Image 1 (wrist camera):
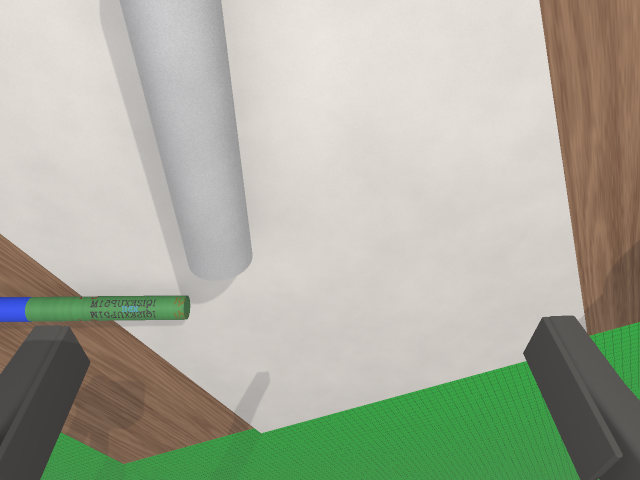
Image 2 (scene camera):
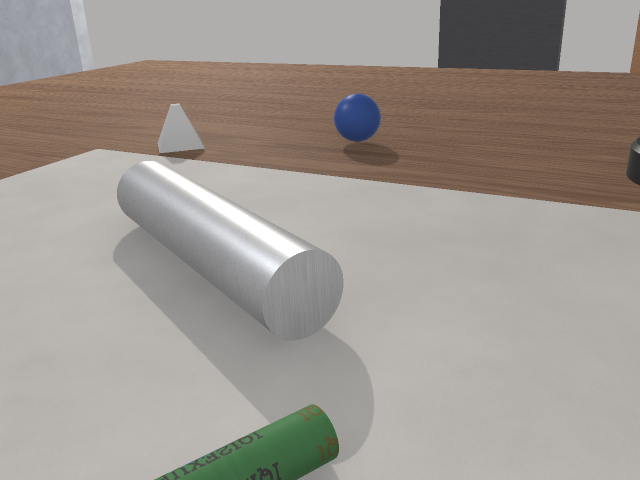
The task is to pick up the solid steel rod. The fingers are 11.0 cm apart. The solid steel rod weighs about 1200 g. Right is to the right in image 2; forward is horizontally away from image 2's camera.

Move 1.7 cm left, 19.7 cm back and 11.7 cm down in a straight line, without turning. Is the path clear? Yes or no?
Yes
